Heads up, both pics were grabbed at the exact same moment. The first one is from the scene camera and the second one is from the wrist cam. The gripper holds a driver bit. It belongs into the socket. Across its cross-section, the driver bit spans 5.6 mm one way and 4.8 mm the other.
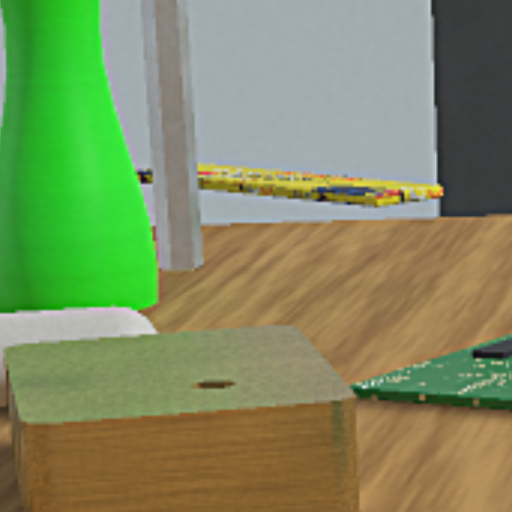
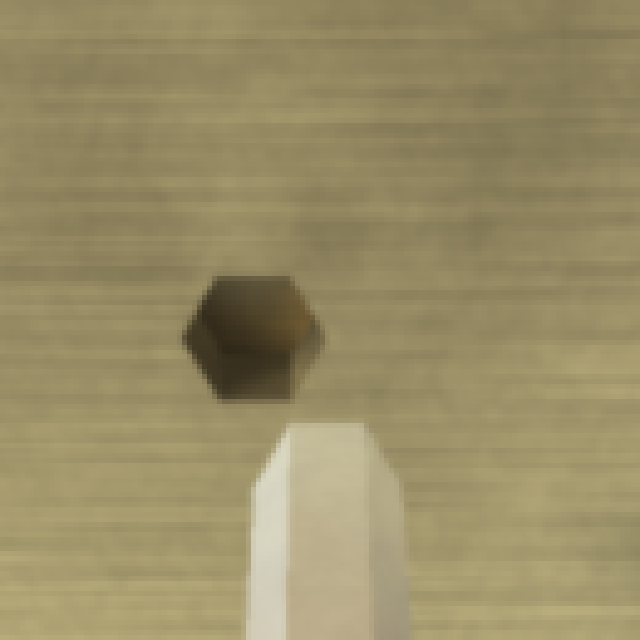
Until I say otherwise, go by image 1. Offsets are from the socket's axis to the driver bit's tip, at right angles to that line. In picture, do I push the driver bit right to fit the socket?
Yes
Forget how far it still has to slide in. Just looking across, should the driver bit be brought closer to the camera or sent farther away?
closer
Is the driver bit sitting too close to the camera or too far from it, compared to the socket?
Too far
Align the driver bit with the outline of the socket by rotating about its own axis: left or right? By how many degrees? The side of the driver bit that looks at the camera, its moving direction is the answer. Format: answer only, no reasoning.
0.0°
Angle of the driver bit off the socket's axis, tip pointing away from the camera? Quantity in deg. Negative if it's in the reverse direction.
0.0
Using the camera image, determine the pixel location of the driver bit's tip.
[181, 269]
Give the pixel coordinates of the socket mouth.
[213, 384]
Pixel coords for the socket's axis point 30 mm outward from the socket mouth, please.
[198, 136]
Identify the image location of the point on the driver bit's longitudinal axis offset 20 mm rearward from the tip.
[170, 101]
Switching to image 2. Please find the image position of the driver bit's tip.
[327, 484]
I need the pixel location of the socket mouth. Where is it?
[254, 338]
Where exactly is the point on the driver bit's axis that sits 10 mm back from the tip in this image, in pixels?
[328, 574]
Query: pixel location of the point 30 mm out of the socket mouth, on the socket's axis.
[239, 591]
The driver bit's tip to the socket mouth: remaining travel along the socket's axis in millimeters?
14.2 mm
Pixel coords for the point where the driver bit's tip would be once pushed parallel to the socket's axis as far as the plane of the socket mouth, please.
[327, 375]
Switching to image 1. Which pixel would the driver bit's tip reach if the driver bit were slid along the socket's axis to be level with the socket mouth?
[188, 384]
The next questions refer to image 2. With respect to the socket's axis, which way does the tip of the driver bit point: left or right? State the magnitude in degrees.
0.0°
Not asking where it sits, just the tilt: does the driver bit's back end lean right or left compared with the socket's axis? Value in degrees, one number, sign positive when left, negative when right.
0.0
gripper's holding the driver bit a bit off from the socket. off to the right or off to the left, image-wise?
to the right
